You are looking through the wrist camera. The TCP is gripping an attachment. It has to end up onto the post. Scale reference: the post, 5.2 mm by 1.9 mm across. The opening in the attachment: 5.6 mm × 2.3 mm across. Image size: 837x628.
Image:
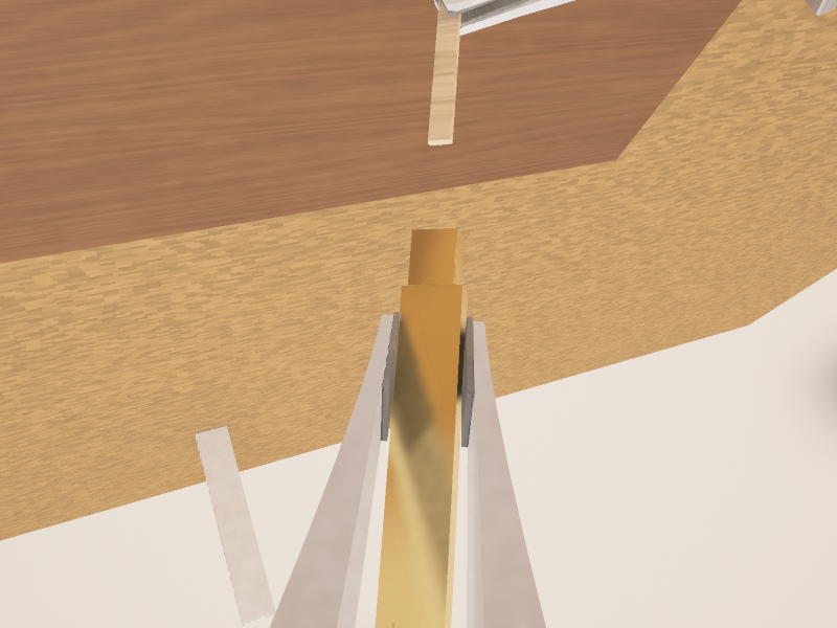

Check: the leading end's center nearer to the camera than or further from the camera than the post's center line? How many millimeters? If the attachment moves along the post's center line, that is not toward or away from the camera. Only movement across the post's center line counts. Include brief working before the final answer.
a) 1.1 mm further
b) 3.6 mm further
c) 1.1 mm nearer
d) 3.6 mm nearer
Leading end at [438, 233], post at [440, 142]
Gap along the axis ≈ 19.1 mm
Pushed straight on, it lands at [444, 151]
Its miss has a component of 9.0 px further from the camera
Scale that way ≈ 2.51 px/mm
Offset = 9.0 / 2.51 = 3.6 mm
=> b

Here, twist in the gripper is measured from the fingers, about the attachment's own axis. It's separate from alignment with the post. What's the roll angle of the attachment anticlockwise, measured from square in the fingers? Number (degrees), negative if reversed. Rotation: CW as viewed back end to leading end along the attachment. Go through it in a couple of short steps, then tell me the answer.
Across its leading end, its midline runs from [415, 234] to [461, 232]
Square in the fingers, that would run from [414, 232] to [462, 235]
So it's rolled about 14° anticlockwise
=> 14

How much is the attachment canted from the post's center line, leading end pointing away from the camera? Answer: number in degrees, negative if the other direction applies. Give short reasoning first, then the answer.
If it were straight, the attachment would be seen about 66° from end-on
It's seen about 67° from end-on
Its back end leans 67 - 66 = 1° further from the camera, so its leading end points nearer to the camera
=> -1

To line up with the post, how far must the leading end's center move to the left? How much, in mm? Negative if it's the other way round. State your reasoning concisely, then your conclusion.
Leading end at [438, 233], post at [440, 142]
Gap along the axis ≈ 19.1 mm
Pushed straight on, it lands at [444, 151]
Its miss has a component of 4.9 px to the right
Scale that way ≈ 4.75 px/mm
Offset = 4.9 / 4.75 = 1.0 mm
=> 1.0

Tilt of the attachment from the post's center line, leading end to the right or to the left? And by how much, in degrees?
0 deg

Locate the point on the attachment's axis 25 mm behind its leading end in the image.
[430, 352]

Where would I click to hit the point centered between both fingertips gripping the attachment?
[431, 340]

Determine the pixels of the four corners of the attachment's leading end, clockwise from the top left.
[411, 228], [458, 226], [464, 238], [419, 240]

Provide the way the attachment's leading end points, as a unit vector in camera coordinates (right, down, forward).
[0.07, -0.96, 0.29]

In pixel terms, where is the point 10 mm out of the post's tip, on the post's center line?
[436, 185]

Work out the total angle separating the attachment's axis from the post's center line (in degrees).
1 deg
